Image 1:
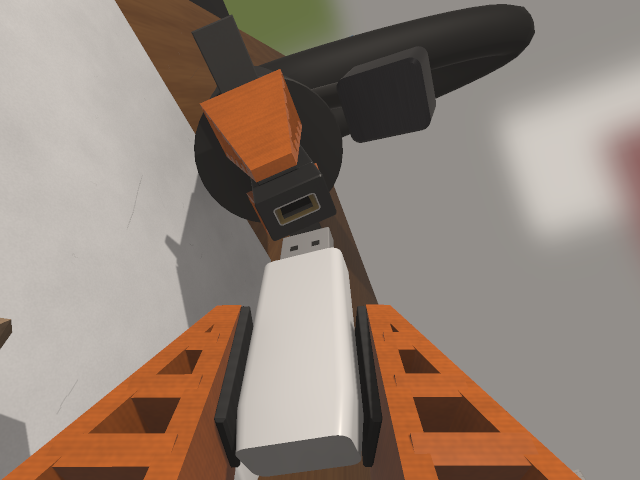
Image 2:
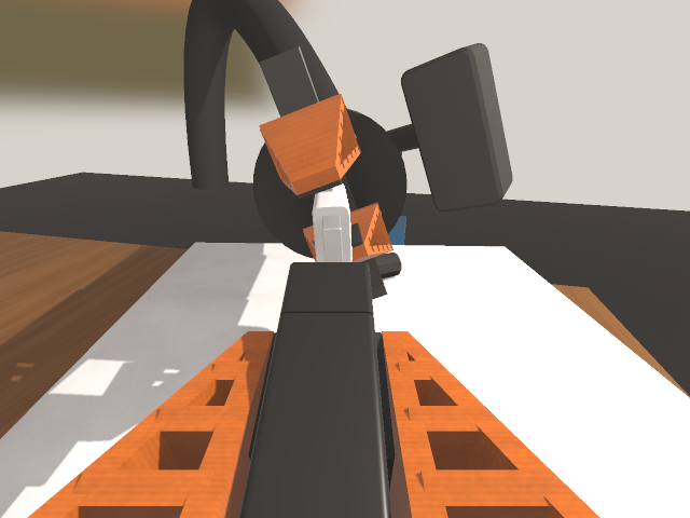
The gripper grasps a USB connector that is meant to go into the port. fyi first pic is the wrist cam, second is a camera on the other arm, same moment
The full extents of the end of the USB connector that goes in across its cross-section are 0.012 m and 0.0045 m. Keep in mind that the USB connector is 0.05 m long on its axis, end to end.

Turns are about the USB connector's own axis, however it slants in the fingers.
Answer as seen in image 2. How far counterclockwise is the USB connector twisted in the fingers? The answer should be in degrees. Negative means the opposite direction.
-17
